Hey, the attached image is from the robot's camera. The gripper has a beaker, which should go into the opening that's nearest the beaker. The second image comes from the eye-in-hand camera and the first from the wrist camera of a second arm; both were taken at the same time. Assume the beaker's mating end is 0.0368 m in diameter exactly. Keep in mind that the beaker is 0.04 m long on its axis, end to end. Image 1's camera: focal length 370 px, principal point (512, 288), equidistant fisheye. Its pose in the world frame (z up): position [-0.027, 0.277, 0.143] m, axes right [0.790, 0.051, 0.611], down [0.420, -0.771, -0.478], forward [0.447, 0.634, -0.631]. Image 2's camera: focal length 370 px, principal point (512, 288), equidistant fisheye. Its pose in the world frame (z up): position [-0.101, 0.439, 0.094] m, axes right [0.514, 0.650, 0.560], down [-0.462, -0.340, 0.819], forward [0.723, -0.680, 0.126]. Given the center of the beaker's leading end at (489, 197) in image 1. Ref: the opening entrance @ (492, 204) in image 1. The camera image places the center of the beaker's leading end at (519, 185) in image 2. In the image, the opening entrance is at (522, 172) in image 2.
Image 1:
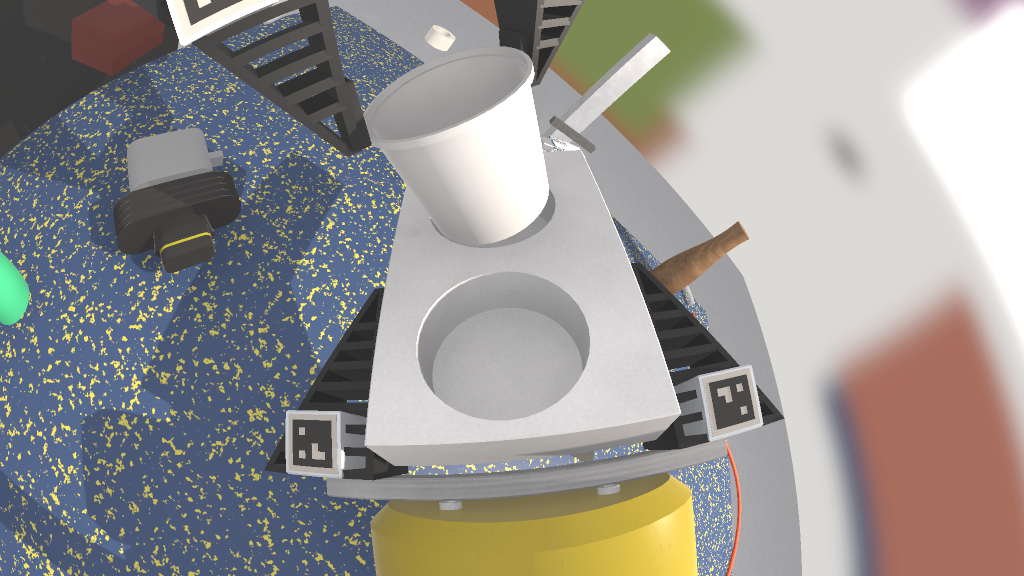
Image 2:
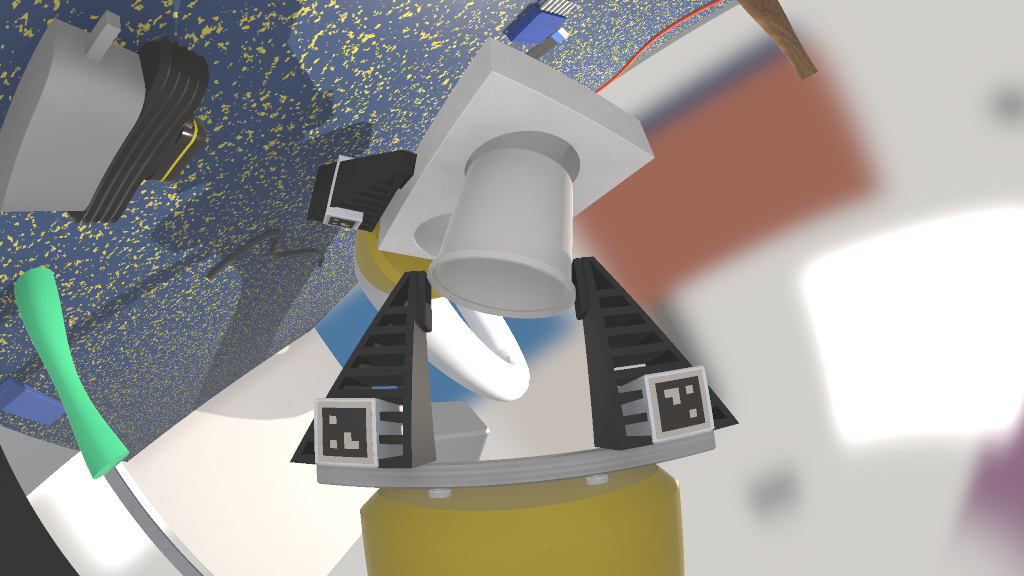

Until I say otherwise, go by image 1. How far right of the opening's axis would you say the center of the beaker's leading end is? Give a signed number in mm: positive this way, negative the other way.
0

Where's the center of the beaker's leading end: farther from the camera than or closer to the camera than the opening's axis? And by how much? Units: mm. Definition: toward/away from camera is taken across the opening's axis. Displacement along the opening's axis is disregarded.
Closer, 2 mm

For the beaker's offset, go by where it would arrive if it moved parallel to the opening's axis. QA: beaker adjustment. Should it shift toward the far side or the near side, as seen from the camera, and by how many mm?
Far side, 2 mm

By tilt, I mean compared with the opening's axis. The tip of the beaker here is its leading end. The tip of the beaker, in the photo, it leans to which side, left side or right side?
right

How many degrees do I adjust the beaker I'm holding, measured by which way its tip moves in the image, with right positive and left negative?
-12°

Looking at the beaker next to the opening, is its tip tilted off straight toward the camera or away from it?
Its tip is tilted off away from the camera.
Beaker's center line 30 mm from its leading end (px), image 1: (455, 118)
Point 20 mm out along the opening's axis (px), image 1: (485, 149)
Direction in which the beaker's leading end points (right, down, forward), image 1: [0.25, 0.51, 0.83]
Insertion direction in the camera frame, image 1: [0.06, 0.64, 0.77]
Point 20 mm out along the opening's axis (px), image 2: (529, 220)
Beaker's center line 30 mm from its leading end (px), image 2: (505, 262)
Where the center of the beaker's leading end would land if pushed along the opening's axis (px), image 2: (518, 176)
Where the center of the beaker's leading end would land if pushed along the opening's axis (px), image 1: (491, 208)

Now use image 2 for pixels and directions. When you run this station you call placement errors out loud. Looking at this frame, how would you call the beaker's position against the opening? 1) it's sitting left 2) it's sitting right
1

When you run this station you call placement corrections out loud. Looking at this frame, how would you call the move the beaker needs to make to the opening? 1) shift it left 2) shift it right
2

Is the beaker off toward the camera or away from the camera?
away from the camera

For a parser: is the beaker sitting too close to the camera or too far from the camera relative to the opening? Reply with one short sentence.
It is too far from the camera.

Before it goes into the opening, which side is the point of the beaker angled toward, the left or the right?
It's angled toward the right.
